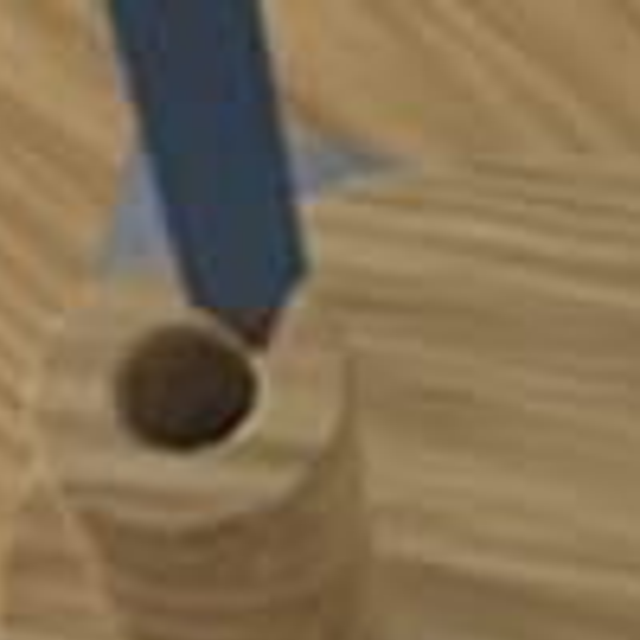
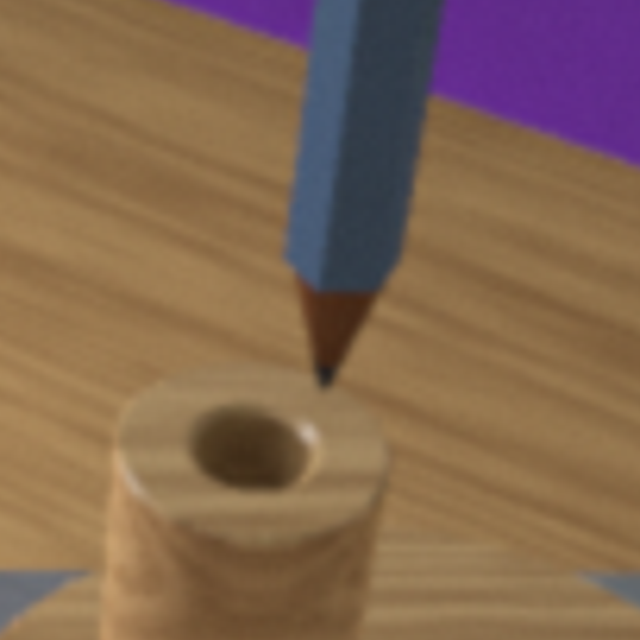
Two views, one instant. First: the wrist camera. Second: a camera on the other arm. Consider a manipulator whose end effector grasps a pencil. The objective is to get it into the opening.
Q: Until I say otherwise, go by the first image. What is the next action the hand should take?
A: Shift the pencil 5.9 mm left and 1.4 mm away from the camera. Then push it straight in.
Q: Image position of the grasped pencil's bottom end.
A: (258, 350)
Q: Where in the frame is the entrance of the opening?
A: (188, 387)
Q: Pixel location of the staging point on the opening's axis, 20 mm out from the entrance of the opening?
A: (153, 264)
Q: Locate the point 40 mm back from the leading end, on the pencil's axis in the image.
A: (195, 68)
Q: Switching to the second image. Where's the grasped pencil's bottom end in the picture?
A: (323, 387)
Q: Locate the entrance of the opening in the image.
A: (253, 446)
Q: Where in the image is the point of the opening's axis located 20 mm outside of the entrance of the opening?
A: (275, 265)
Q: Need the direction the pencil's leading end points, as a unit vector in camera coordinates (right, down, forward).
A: [-0.02, 0.71, 0.71]
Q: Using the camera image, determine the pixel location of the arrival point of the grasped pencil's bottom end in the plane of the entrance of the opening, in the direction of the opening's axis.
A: (316, 437)
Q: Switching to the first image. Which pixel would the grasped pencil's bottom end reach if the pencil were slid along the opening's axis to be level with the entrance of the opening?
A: (266, 384)
